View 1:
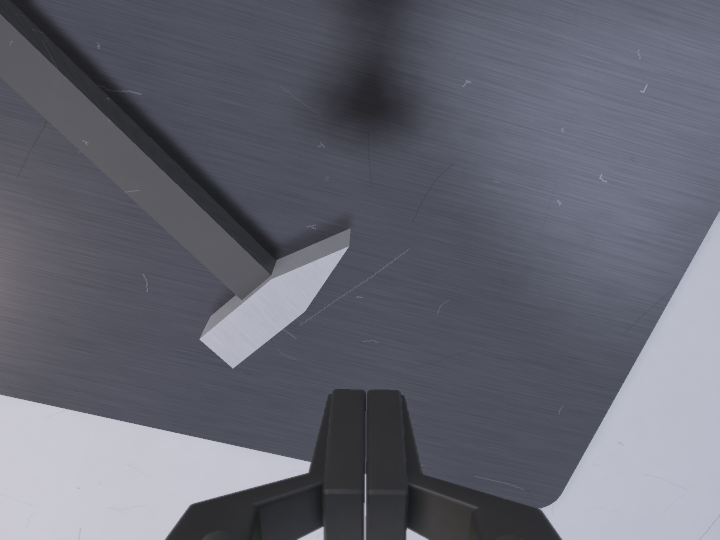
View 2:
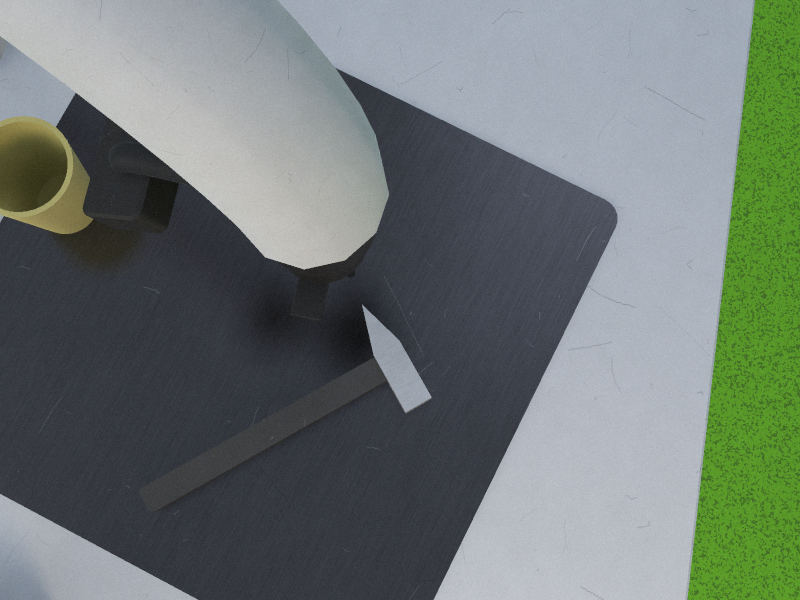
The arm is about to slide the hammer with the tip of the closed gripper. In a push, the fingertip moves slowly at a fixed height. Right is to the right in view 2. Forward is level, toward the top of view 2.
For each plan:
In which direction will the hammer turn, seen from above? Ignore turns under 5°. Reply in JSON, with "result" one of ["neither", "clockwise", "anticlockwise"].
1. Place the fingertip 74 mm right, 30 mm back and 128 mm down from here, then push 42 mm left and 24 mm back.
{"result": "neither"}
